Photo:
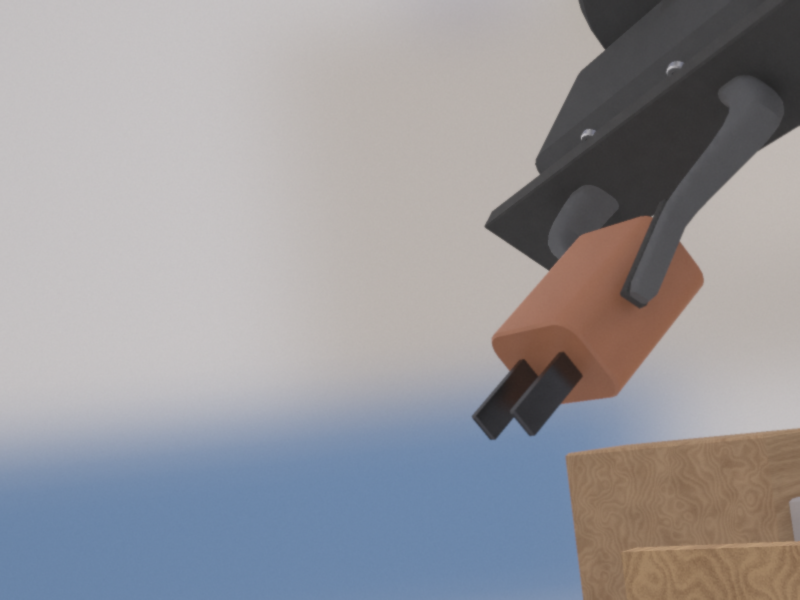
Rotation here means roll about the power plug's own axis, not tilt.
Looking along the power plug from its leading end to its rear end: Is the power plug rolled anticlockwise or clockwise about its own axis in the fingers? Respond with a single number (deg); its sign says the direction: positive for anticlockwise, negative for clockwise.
-10

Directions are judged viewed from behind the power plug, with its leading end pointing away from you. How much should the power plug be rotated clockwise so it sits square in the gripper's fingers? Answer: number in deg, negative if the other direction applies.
10

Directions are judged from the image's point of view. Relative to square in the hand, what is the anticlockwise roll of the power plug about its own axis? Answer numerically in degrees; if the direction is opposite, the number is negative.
-10
